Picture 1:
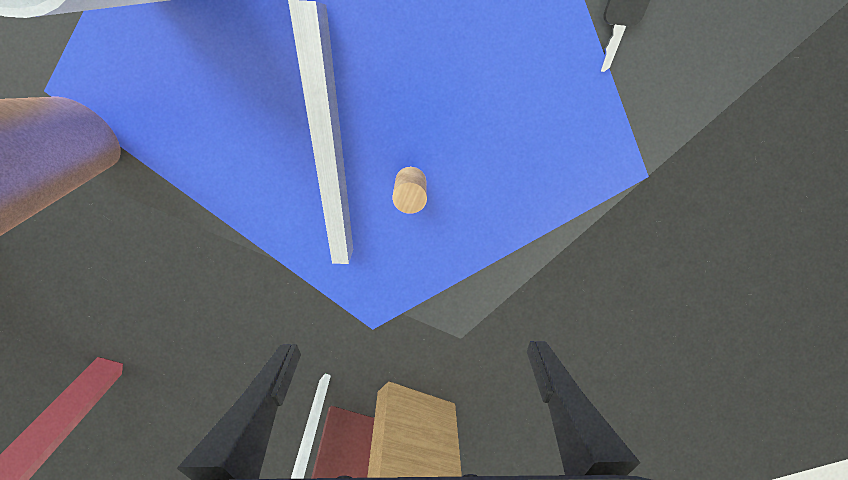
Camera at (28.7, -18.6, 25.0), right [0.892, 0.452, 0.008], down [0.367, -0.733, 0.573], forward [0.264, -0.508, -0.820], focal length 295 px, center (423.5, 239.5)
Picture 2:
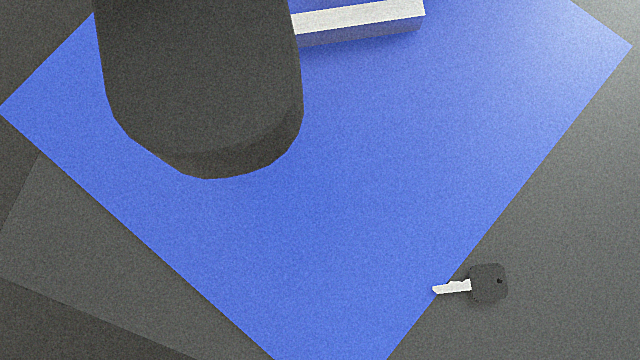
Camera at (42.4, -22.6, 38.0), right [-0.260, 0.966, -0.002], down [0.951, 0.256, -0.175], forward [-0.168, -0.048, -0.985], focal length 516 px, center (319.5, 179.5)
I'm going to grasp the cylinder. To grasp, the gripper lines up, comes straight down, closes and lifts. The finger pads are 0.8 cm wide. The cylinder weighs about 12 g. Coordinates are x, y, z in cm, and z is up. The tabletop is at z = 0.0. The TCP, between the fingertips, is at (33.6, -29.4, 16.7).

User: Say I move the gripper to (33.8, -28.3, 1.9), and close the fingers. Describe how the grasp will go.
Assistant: It's held firmly, and lifts cleanly.

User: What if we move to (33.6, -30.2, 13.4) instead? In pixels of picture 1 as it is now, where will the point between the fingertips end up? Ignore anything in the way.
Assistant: (408, 304)

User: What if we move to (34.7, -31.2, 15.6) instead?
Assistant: (417, 353)

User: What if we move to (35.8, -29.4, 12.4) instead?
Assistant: (447, 294)

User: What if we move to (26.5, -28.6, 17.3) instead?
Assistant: (247, 297)

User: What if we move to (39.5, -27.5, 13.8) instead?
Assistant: (523, 313)

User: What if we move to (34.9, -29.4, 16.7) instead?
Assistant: (437, 354)

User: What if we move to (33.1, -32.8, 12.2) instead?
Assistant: (384, 313)
